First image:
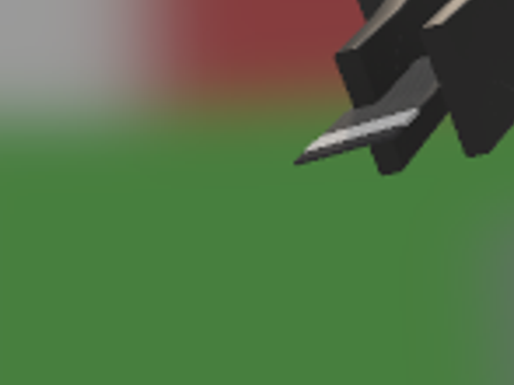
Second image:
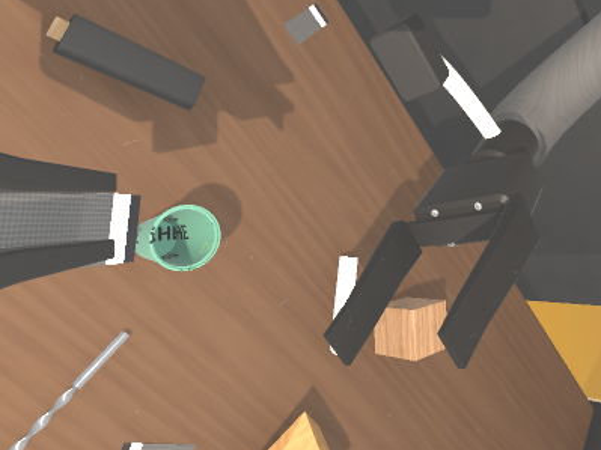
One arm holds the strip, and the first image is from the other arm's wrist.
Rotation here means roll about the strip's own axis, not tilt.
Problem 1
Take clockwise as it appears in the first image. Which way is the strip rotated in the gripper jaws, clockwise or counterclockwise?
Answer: Counterclockwise

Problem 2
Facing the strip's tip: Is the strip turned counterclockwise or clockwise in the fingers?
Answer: Counterclockwise

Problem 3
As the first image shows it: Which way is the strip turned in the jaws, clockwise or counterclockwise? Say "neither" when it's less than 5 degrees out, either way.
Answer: neither
